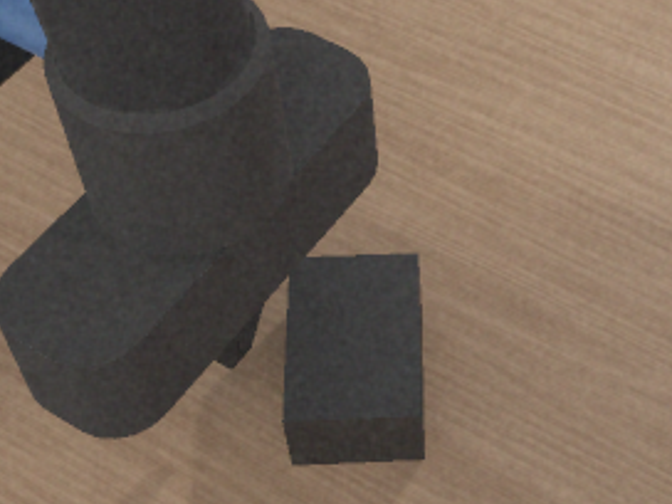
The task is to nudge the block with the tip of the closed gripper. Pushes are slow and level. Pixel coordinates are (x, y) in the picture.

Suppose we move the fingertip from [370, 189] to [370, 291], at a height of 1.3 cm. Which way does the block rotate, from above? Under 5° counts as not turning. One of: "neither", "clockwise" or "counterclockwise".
neither
